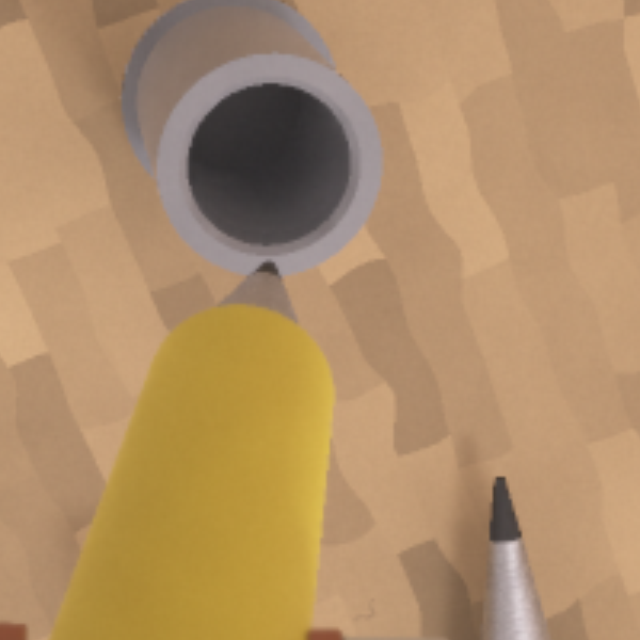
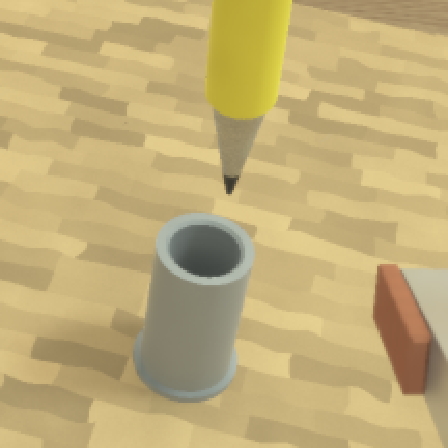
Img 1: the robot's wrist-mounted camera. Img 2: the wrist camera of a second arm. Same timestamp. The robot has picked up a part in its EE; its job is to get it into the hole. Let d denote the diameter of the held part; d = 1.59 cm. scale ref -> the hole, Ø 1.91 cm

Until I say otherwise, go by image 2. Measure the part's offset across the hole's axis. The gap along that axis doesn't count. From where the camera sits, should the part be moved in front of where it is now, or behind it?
behind
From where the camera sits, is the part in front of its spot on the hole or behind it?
in front
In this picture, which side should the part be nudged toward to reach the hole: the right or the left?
It should be nudged toward the left.
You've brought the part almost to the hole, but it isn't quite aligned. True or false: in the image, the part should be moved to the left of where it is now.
True
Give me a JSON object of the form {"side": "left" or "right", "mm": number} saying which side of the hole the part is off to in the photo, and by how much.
{"side": "right", "mm": 3.3}
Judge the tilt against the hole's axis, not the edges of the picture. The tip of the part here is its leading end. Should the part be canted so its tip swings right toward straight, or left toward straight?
Left
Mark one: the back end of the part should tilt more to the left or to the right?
right
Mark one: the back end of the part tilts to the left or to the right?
left
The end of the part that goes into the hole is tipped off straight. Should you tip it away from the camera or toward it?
toward
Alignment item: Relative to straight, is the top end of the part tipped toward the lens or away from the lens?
The top end is tipped 10.6° toward the lens.
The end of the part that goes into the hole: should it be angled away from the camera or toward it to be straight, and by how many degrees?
Toward the camera, 10.6°
